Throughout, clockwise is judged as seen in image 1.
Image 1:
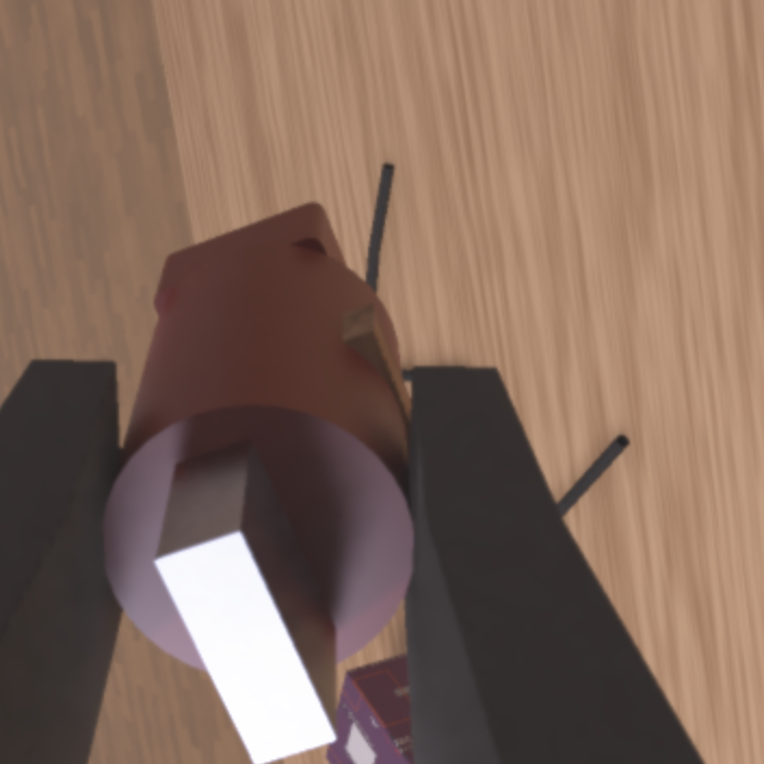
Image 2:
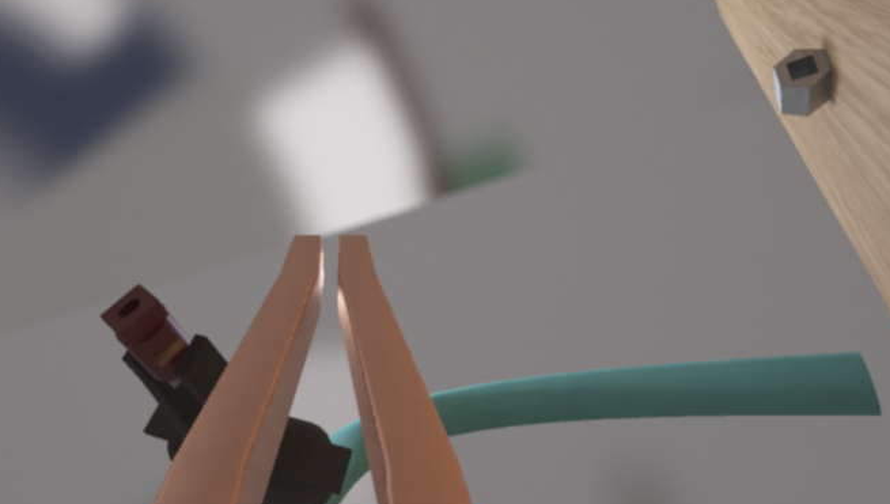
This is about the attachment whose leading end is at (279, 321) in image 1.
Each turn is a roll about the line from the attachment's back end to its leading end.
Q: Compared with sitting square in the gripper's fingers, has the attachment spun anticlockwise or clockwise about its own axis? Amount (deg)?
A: 22 deg anticlockwise
